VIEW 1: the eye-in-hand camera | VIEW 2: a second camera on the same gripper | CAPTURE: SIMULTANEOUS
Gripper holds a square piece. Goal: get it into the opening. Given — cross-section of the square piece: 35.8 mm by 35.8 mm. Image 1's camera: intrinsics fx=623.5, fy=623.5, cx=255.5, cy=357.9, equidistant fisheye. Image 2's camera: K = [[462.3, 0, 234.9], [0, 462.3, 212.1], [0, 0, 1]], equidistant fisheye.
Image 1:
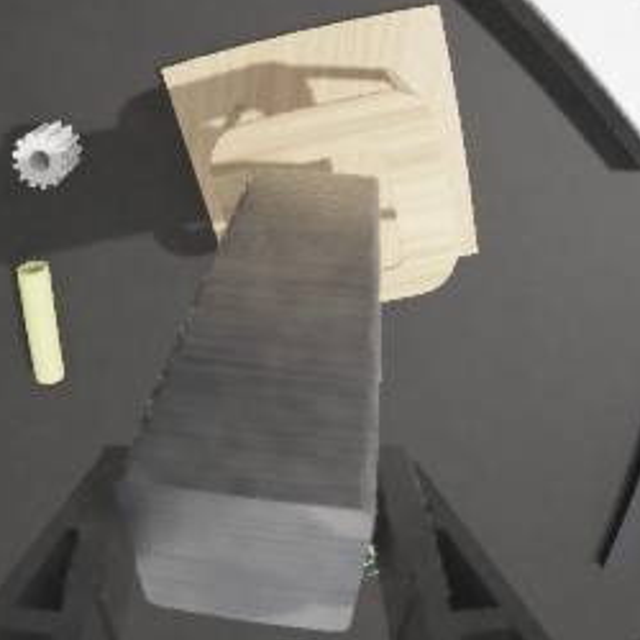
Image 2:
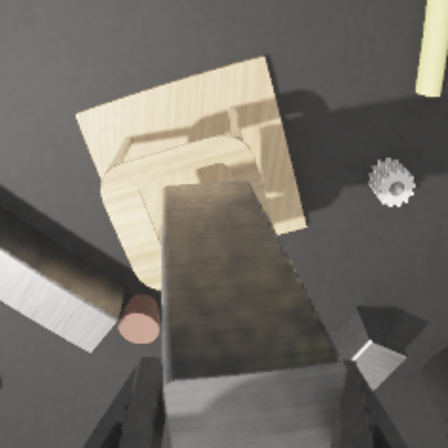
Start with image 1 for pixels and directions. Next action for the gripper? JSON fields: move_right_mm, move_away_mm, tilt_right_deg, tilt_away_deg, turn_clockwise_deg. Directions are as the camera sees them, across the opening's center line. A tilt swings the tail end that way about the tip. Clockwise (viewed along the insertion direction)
{"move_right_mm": 5.4, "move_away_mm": 1.3, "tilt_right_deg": 6, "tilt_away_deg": -4, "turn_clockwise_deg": -15}
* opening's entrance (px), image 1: [330, 221]
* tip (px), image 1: [313, 228]
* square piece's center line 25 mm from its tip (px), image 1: [304, 273]
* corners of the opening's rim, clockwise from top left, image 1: [249, 175], [383, 146], [405, 266], [283, 290]
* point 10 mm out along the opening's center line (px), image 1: [332, 234]
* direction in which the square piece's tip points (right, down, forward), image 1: [0.17, -0.63, 0.76]
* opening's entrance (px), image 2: [195, 213]
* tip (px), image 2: [208, 224]
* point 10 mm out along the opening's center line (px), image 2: [194, 225]
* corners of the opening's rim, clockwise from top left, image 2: [136, 185], [227, 160], [251, 240], [167, 261]
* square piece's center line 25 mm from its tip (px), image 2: [214, 251]
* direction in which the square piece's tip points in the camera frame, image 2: [-0.14, -0.38, 0.91]
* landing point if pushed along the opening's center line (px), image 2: [208, 215]
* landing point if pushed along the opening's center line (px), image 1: [312, 218]
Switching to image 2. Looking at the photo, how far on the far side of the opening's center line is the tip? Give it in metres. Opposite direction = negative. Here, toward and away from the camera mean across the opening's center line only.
0.000
